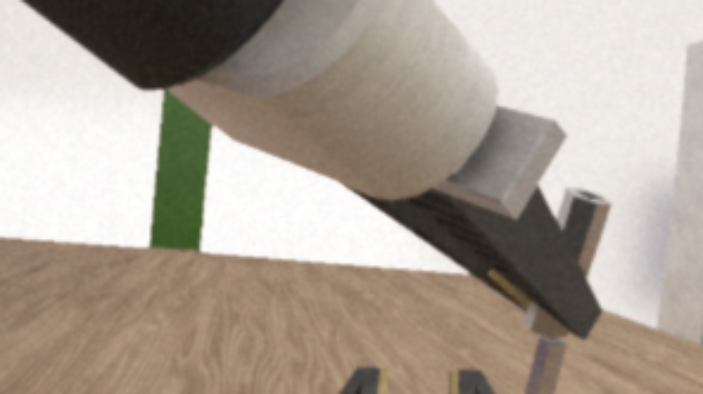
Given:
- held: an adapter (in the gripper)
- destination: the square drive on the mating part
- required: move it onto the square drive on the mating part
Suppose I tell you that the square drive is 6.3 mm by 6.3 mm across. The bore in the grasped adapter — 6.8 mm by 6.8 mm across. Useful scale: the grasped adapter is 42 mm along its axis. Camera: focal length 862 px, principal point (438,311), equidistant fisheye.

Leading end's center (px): (545,329)
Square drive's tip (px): (553,339)
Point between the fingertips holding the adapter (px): (564,312)
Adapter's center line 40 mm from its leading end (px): (586,202)
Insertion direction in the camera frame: [-0.20, 0.94, 0.28]
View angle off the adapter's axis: 68°
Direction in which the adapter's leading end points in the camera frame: [-0.25, 0.89, 0.39]
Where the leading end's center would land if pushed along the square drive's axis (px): (544,334)
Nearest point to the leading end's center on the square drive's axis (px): (554,334)
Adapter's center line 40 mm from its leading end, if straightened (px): (577,196)
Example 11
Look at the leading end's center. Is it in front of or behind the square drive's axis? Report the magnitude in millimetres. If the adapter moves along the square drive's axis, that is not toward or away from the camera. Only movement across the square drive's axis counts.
Unclear from this view: probably between 0 mm and 11 mm behind. I'd look again from closer, or from another side.
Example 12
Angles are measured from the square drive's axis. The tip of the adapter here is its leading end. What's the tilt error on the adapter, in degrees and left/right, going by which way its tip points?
4° left
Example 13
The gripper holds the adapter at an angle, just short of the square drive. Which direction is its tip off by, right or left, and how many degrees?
Left, 4 degrees
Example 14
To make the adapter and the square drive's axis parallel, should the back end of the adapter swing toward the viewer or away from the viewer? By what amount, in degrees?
Away, 6°
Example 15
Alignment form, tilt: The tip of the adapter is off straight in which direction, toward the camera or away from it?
The tip is off straight by 6° away from the camera.
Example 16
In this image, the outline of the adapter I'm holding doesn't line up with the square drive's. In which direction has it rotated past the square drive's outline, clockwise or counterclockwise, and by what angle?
Counterclockwise, 14°.
